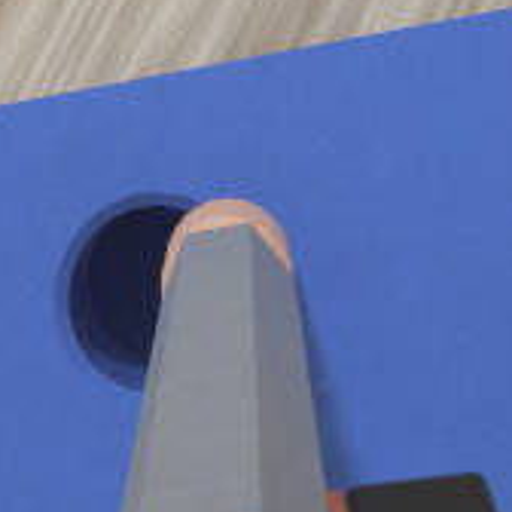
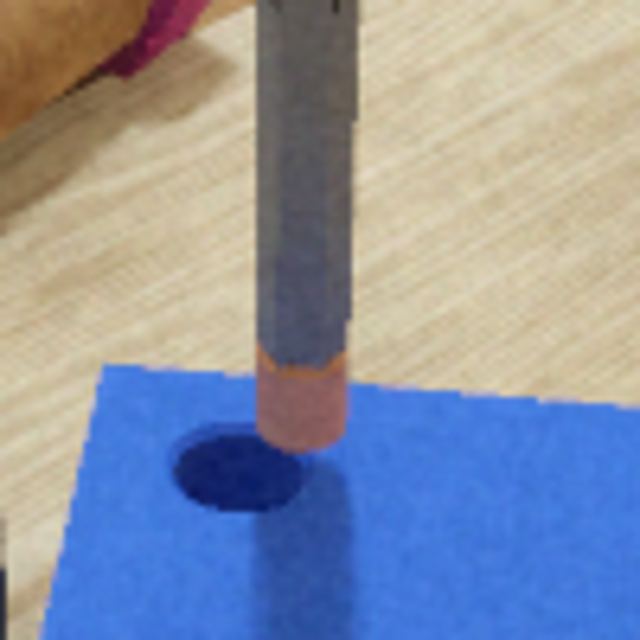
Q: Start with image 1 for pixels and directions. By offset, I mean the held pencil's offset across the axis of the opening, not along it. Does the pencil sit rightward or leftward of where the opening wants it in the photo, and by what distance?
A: Rightward, 6.4 mm
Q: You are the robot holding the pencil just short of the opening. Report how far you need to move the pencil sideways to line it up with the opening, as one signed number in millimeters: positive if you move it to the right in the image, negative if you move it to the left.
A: -6.4 mm
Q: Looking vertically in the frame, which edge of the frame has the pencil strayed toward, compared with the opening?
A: The top edge
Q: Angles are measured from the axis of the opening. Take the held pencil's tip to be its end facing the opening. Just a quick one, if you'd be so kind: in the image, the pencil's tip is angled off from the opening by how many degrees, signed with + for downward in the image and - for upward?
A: -5.3°
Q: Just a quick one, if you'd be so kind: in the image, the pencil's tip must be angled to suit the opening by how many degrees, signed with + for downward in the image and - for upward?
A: +5.3°
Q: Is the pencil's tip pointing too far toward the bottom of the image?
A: No
